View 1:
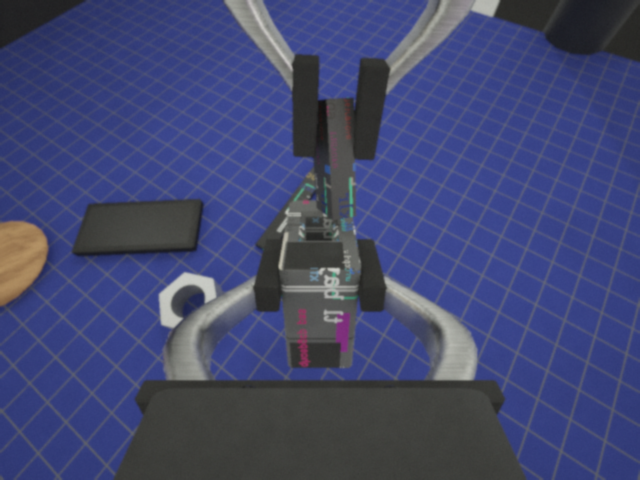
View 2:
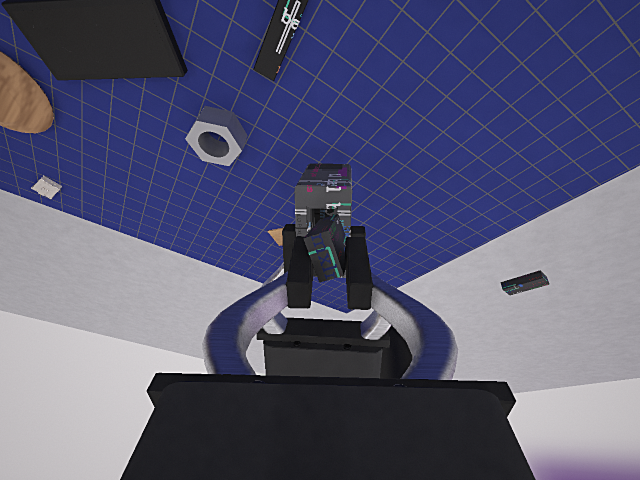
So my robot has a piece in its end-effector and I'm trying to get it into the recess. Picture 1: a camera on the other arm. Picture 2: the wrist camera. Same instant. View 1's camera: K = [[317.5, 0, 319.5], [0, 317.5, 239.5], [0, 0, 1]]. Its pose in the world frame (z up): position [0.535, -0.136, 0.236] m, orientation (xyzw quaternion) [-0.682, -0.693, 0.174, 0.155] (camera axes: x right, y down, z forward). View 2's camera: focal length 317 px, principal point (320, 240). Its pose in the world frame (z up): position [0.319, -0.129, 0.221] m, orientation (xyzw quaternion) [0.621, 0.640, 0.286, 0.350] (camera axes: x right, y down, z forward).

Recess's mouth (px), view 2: (321, 228)
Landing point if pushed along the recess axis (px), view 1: (335, 224)
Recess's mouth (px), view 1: (318, 224)
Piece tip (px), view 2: (334, 233)

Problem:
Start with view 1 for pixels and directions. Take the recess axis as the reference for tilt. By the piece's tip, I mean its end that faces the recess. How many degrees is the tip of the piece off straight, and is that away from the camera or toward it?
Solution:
11°, toward the camera

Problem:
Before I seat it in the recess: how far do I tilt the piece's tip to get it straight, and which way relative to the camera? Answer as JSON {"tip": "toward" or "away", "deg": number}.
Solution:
{"tip": "away", "deg": 11}
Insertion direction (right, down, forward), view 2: [0.08, -0.41, 0.91]
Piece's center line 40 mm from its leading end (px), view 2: (325, 252)

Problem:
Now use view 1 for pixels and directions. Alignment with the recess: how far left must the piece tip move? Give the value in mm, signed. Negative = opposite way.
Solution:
+7.6

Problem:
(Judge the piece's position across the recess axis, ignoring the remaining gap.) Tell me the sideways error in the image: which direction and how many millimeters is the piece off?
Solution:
Right, 7.6 mm

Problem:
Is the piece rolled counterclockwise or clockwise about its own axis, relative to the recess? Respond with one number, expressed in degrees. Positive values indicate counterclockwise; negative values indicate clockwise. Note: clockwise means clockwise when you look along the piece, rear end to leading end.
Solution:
+20

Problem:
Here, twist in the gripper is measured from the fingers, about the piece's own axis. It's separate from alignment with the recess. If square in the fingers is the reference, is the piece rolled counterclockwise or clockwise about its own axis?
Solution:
Counterclockwise

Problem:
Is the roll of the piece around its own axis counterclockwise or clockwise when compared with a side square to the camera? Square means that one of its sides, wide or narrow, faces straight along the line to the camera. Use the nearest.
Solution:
Counterclockwise

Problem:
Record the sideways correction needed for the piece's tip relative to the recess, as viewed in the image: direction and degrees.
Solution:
Left, 4°

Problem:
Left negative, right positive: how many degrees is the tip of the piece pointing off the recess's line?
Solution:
4°
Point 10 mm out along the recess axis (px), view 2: (320, 235)
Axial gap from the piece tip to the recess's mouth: 6.8 mm
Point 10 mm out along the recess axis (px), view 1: (318, 205)
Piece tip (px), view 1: (335, 212)
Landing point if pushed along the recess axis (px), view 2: (335, 229)
